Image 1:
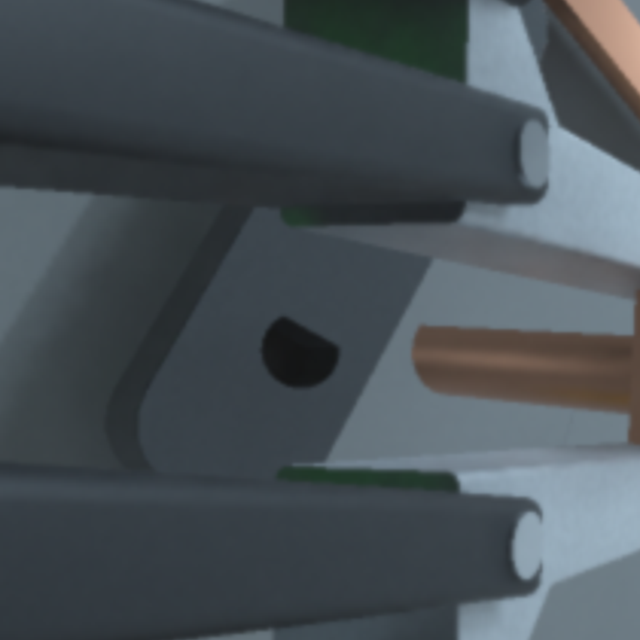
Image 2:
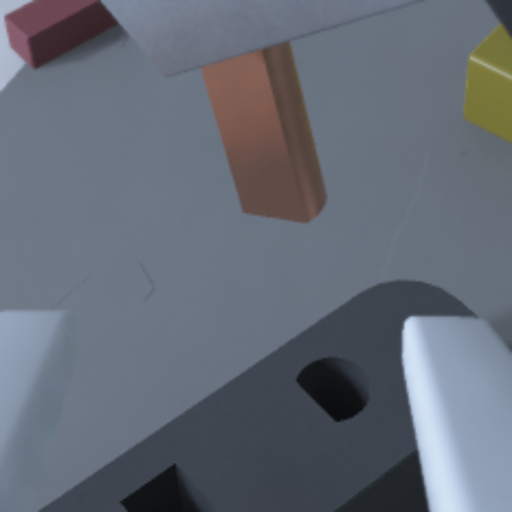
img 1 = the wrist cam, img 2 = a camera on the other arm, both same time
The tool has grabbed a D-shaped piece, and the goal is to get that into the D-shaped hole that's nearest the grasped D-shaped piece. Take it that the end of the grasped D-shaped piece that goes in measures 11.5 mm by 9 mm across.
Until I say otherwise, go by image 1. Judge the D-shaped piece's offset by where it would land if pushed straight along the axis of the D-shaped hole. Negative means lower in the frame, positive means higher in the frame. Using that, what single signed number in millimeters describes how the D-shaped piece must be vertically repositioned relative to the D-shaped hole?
+1 mm
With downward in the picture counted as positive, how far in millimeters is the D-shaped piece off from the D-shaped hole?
+1 mm
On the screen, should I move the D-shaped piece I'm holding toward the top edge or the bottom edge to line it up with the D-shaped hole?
top
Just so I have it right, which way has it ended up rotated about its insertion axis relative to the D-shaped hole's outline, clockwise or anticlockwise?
Anticlockwise
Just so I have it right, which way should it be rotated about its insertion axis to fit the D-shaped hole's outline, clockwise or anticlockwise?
Clockwise
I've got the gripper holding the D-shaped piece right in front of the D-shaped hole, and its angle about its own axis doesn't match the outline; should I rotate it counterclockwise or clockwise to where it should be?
Rotate it 27.2° clockwise.
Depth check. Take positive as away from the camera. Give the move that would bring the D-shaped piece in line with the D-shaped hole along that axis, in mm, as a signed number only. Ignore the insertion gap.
-7
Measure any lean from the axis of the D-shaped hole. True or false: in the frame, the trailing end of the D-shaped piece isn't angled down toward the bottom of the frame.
False
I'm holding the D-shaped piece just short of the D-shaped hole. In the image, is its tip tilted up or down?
Up
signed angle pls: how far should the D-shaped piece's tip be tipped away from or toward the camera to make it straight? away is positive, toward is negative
+12.1°
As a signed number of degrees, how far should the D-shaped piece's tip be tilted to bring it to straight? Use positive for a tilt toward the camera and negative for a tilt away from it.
-12.1°
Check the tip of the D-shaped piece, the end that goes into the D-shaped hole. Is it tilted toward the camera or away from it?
Toward the camera
